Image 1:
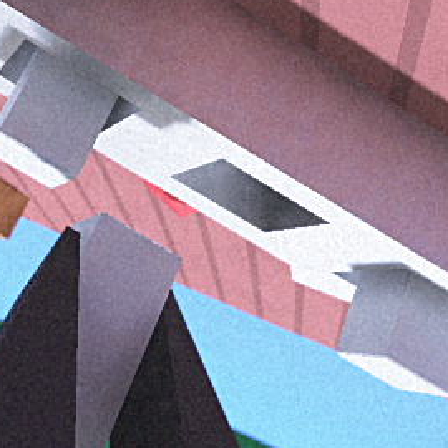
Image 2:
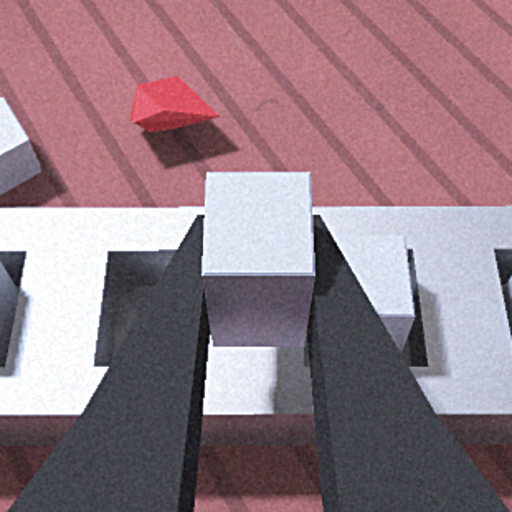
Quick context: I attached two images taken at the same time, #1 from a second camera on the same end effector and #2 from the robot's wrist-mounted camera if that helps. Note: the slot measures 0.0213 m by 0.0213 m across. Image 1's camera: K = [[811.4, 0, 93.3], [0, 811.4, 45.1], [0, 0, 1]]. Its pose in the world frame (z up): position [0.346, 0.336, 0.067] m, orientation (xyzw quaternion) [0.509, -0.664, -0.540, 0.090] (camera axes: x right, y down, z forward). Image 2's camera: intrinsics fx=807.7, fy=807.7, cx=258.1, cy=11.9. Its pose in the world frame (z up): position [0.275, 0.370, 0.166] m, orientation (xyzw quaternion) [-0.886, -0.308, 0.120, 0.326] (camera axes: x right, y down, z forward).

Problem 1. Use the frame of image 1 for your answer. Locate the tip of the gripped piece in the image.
x=125, y=239
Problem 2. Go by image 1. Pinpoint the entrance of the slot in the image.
x=245, y=198
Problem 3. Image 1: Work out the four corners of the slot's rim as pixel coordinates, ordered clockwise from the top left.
x=169, y=176, x=222, y=158, x=331, y=223, x=264, y=232
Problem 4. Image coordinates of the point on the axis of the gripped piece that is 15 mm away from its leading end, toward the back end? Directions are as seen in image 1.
x=83, y=332
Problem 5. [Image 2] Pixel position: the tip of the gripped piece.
x=258, y=301
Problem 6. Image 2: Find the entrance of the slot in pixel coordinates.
x=159, y=305
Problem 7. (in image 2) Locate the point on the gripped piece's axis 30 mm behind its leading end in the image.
x=258, y=224
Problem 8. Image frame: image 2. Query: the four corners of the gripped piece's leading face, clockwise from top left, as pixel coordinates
x=215, y=257, x=301, y=257, x=304, y=347, x=212, y=347
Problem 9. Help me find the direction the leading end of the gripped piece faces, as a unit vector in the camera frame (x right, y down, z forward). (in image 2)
[0.00, 0.61, 0.79]
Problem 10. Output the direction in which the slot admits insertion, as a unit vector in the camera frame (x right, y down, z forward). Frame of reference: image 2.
[0.01, 0.65, 0.76]
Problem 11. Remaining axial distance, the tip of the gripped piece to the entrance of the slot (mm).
18 mm
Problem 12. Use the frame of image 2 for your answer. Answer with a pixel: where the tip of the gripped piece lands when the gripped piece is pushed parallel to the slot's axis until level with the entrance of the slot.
x=259, y=339
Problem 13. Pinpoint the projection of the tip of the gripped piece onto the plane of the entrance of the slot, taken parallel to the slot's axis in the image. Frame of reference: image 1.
x=171, y=139
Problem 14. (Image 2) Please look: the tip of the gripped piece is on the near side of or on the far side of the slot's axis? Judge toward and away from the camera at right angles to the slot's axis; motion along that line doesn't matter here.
Near side
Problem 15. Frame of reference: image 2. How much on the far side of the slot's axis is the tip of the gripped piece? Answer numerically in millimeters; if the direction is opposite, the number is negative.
-10
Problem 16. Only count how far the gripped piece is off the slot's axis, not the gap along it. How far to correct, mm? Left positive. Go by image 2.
17 mm
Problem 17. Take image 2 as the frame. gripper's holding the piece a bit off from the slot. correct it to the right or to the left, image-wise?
to the left
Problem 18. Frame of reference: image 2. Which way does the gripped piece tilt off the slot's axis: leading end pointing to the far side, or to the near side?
Far side
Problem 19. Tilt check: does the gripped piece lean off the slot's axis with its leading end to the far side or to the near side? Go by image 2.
Far side
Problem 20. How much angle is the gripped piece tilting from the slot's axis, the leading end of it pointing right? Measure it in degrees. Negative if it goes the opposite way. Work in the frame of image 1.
0
